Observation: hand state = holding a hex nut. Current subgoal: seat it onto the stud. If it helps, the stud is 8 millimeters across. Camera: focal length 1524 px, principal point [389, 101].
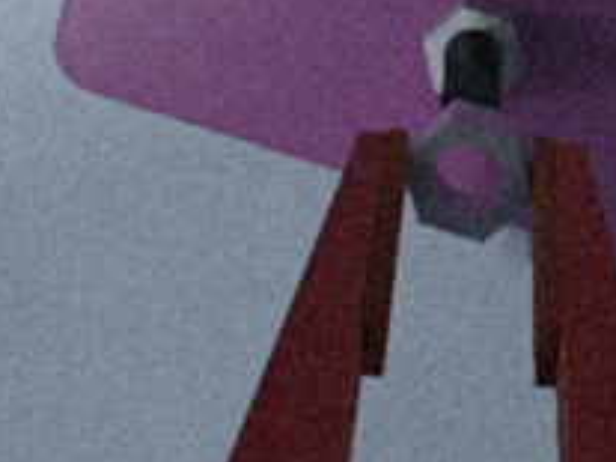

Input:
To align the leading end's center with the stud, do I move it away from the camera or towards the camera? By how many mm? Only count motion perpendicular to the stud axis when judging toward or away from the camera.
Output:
away, 0.9 mm
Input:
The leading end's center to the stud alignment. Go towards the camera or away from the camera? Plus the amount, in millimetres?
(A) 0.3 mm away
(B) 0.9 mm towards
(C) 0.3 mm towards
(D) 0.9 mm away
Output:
D
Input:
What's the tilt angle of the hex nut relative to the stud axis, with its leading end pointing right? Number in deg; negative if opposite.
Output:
+5
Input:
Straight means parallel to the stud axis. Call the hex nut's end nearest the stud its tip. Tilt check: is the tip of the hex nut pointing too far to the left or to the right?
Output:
right
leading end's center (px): [473, 159]
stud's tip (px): [470, 102]
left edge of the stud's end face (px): [440, 101]
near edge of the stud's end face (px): [472, 74]
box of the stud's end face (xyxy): [440, 74, 500, 131]
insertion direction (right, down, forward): [0.07, -0.30, 0.95]
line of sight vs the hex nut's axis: 22°
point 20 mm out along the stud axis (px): [467, 154]
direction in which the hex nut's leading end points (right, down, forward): [0.15, -0.33, 0.93]
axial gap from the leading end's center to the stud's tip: 24.1 mm
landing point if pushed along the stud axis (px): [476, 96]
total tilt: 6°
